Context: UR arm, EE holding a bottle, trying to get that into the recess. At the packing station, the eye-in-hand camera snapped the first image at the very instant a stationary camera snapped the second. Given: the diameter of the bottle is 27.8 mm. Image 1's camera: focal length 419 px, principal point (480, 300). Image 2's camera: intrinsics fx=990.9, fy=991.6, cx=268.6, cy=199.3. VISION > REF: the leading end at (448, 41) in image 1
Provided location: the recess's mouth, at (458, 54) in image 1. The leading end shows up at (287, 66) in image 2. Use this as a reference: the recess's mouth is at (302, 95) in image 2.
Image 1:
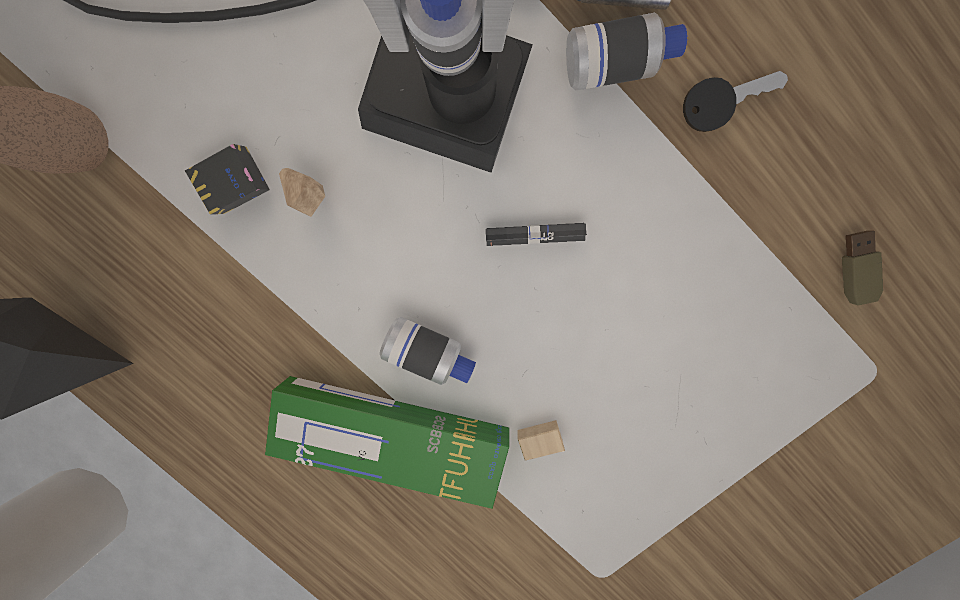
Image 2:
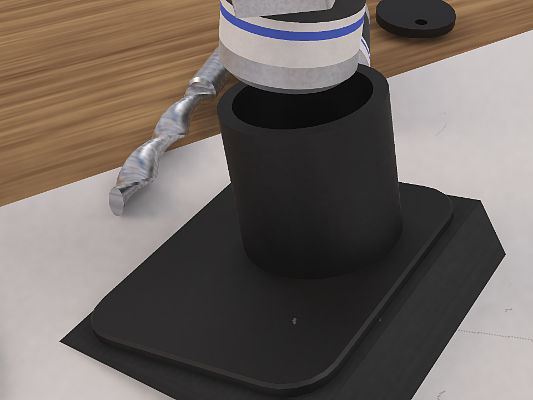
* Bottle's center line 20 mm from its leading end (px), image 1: (445, 23)
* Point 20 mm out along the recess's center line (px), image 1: (456, 27)
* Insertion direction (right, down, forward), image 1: [0.00, -0.04, 1.00]
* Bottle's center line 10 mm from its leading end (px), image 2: (291, 19)
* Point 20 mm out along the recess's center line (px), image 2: (288, 4)
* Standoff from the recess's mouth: 8.4 mm
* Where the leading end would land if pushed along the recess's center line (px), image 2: (293, 104)
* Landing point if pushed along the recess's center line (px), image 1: (449, 52)
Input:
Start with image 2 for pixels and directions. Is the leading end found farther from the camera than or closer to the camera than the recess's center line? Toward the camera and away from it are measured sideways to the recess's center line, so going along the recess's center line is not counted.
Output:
Closer
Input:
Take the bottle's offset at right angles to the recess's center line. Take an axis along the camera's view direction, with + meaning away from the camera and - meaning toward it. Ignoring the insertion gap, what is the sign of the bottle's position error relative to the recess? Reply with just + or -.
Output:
-
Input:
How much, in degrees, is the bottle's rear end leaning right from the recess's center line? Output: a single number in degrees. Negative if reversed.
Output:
+12.4
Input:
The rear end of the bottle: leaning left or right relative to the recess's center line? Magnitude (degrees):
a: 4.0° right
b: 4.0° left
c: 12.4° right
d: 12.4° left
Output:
c
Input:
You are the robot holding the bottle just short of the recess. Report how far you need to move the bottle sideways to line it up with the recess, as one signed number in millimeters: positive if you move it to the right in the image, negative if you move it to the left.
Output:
+2.1 mm
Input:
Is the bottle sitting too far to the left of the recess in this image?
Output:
Yes
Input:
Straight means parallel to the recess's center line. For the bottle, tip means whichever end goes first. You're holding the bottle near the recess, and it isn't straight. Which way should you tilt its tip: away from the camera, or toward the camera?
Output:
toward
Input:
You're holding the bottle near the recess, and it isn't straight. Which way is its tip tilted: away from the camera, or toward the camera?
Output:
away
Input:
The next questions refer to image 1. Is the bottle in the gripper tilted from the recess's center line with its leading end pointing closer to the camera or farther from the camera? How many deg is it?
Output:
12.7° farther
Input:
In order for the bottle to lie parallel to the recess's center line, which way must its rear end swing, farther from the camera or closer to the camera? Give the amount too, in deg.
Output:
12.7° farther
